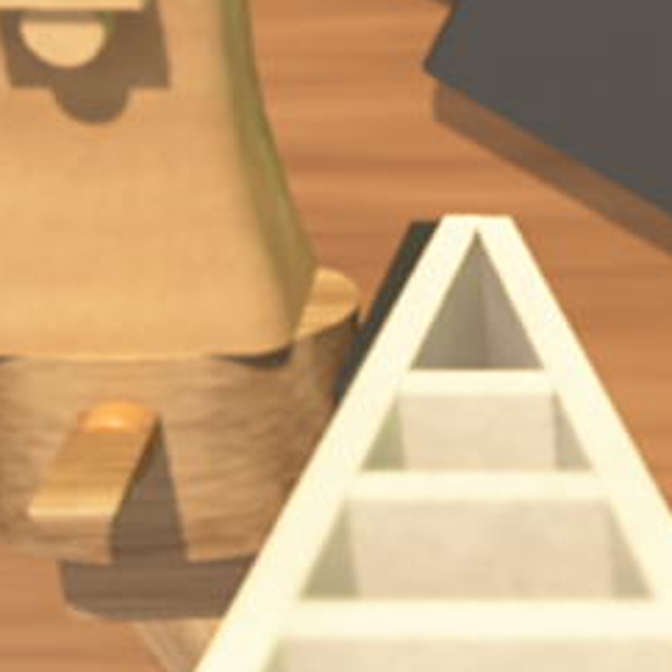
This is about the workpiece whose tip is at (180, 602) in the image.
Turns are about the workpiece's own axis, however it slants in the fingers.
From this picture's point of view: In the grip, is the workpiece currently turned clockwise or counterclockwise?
Counterclockwise

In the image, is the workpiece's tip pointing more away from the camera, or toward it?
Away

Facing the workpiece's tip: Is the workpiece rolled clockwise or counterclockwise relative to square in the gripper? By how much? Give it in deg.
Clockwise, 5.3 degrees

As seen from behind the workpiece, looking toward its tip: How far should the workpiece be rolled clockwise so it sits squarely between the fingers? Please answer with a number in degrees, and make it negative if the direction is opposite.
5.3

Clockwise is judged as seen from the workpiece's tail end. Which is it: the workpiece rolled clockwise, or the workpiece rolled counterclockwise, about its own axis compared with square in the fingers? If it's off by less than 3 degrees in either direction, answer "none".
Counterclockwise
